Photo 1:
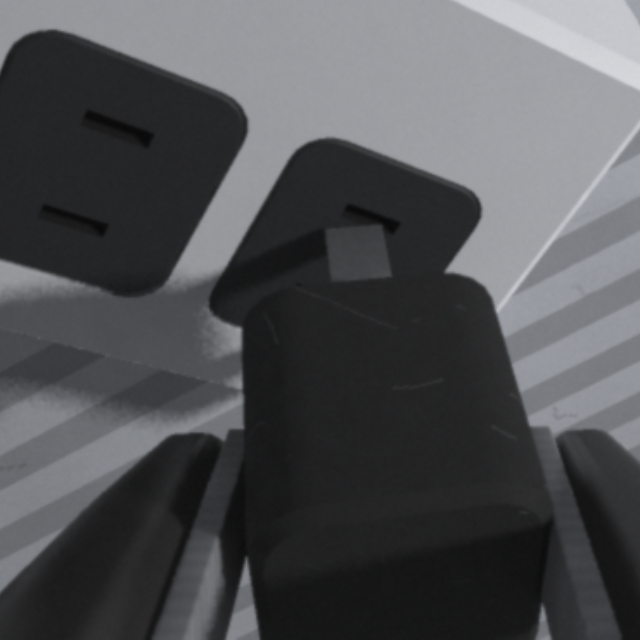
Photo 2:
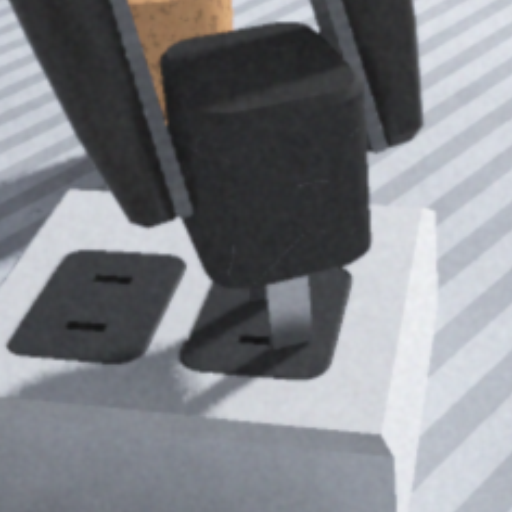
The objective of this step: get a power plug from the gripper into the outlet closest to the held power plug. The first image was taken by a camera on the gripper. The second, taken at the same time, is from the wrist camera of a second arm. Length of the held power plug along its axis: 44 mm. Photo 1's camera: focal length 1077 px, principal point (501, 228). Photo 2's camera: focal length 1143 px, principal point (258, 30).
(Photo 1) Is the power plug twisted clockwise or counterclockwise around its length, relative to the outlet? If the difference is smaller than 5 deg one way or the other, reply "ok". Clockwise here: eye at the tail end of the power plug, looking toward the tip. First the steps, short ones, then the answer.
Across its tip, its midline runs from (327, 274) to (382, 269)
Matched to the outlet, that would run from (330, 264) to (378, 280)
So it's rolled about 29° counterclockwise
So: Counterclockwise
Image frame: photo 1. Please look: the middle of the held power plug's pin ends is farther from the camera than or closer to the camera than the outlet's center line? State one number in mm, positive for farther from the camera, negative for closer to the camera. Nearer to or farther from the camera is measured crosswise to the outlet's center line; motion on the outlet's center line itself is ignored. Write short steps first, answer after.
Photo 1: tip at (355, 272), outlet at (344, 259)
Photo 2: tip at (279, 319), outlet at (269, 314)
Let g be the gap along the axis, d the offset away from photo 1's camera, and s the offset to the right in photo 1
s ≈ 0.9 mm
In photo 1 it looks 1.7 mm out along the axis: 0.65 g + 0.76 d = 1.7
In photo 2 it looks -0.9 mm out along the axis: 0.8 g - 0.57 d + 0.18 s = -0.9
Solving: g = 0.2 mm, d = 2.1 mm
So: 2.1
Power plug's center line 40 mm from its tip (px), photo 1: (400, 567)
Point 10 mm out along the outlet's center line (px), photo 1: (353, 318)
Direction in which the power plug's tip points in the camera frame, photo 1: [-0.20, -0.62, 0.76]
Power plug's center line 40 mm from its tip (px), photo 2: (259, 91)
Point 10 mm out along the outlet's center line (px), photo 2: (264, 262)
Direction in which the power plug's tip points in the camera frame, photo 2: [0.08, 0.92, 0.39]
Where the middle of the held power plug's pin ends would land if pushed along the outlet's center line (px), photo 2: (279, 320)
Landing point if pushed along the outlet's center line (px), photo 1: (355, 271)
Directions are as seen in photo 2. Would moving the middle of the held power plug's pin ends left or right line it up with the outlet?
Left
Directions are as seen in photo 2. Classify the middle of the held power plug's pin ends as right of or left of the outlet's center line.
Right
